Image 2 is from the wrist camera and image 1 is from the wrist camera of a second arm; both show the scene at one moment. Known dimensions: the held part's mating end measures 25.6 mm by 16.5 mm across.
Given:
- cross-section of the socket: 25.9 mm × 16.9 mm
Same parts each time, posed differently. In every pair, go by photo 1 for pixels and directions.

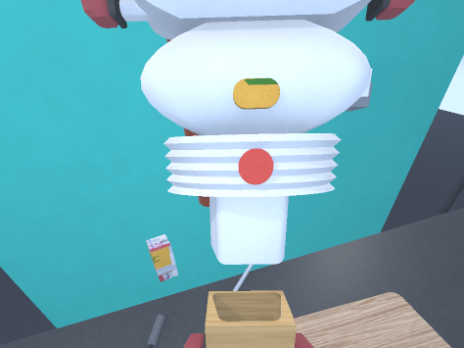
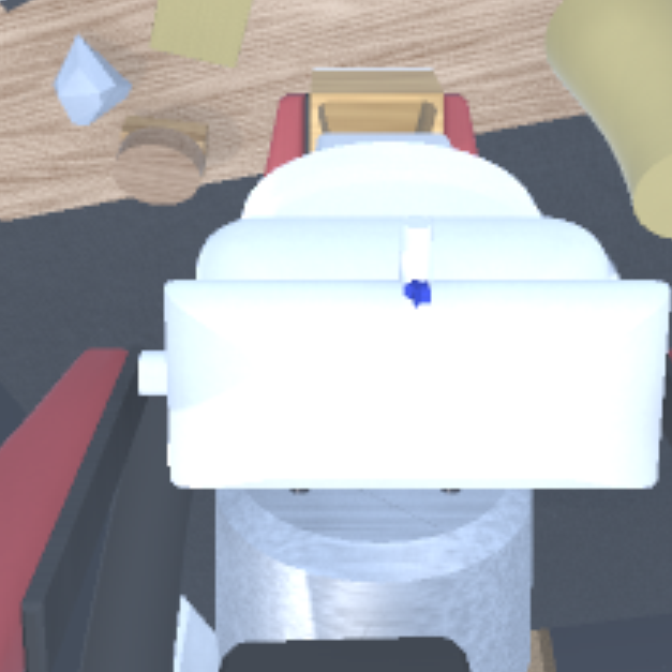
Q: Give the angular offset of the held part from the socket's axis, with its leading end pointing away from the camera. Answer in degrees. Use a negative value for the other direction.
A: 0.0
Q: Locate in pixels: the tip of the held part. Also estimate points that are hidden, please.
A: x=248, y=253
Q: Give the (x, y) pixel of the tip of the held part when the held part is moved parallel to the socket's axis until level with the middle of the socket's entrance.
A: x=247, y=305

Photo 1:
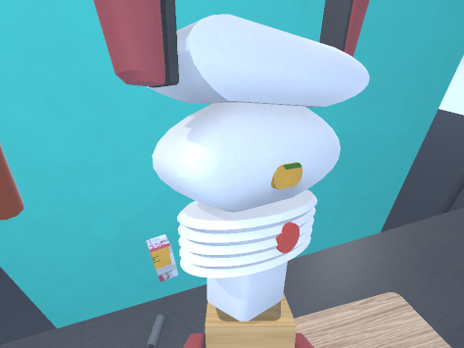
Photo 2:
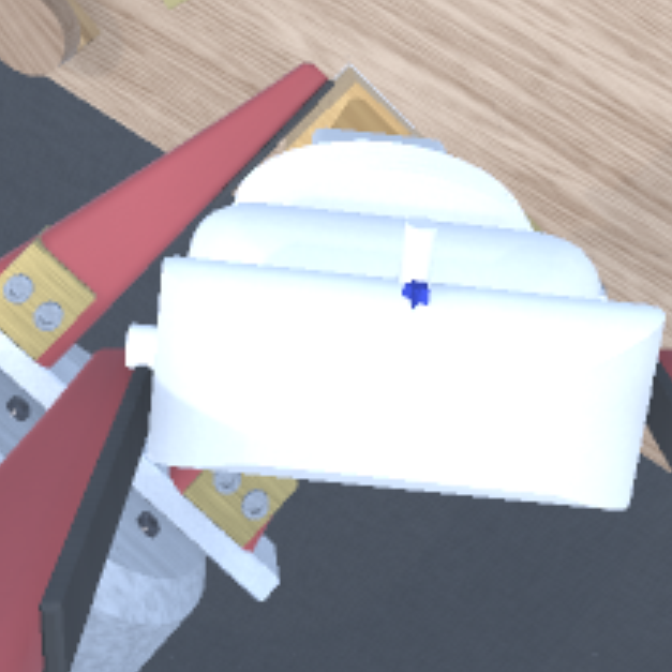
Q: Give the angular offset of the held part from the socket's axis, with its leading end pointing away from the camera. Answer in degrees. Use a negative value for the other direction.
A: 5.1
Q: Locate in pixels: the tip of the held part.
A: x=248, y=298
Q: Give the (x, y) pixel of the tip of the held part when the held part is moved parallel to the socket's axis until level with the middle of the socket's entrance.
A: x=248, y=305

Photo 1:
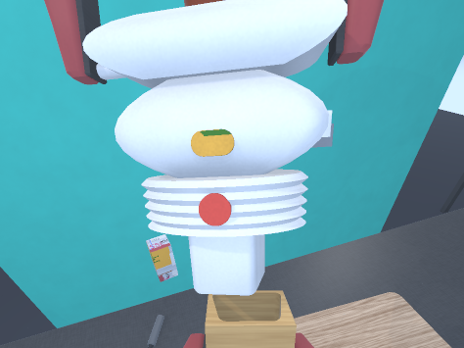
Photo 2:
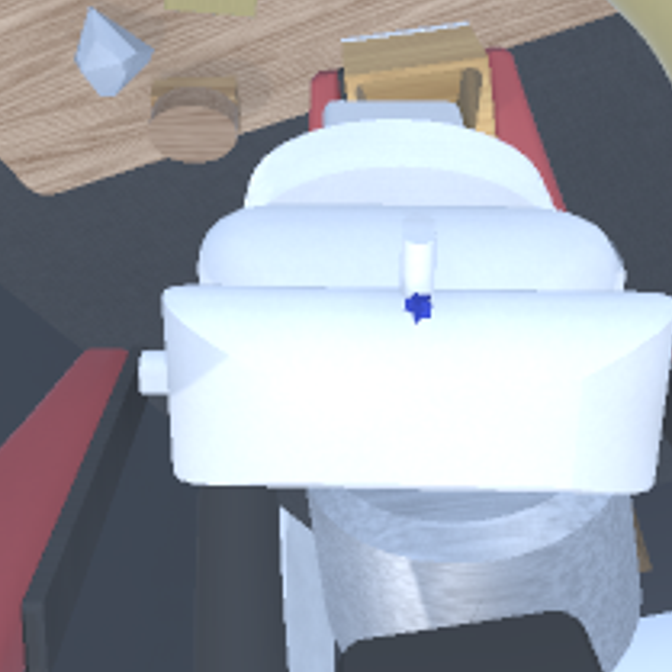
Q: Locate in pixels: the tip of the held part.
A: x=227, y=282
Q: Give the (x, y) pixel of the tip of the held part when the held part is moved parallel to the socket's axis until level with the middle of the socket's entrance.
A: x=227, y=306

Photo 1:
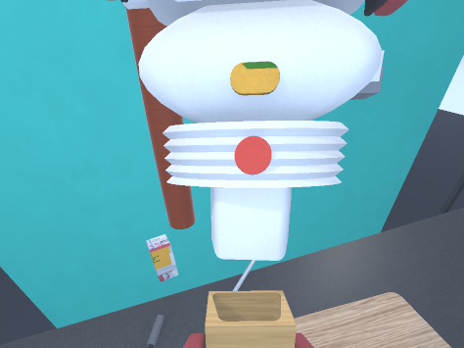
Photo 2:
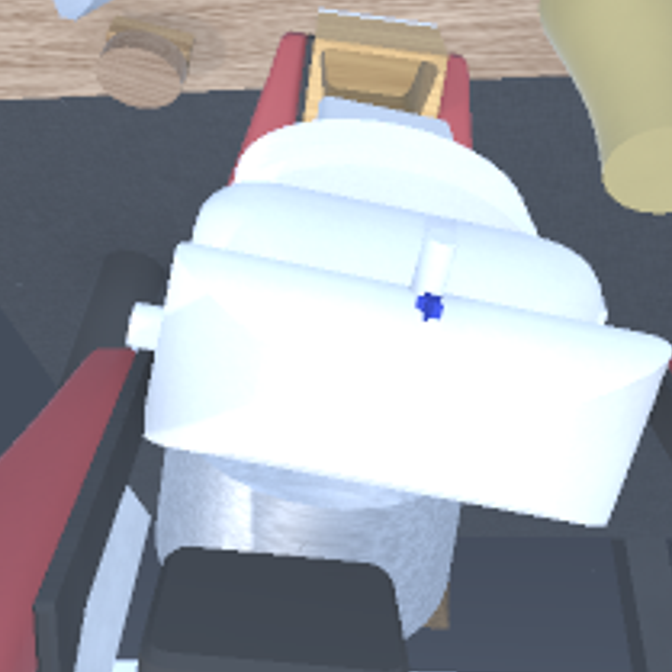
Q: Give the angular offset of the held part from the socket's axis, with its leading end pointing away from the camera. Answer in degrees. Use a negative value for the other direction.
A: -0.5
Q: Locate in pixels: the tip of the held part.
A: x=249, y=249
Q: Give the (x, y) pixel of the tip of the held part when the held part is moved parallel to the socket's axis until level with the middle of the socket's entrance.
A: x=248, y=310

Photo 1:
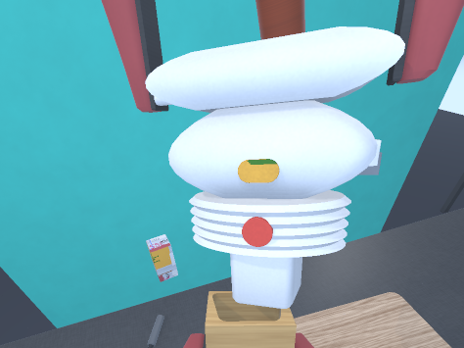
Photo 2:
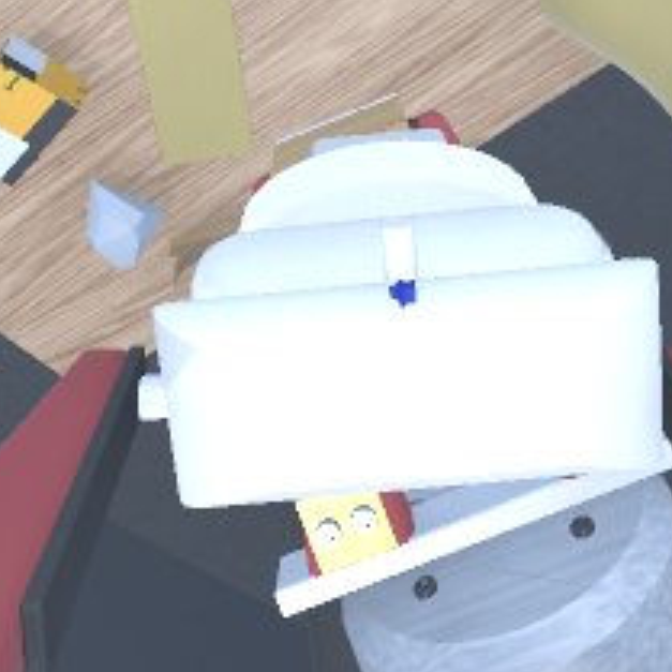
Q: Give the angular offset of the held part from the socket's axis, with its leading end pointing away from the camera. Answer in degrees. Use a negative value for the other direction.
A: 2.8
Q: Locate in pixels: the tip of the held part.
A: x=263, y=292
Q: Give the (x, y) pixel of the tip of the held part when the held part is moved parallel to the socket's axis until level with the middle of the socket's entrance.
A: x=263, y=300
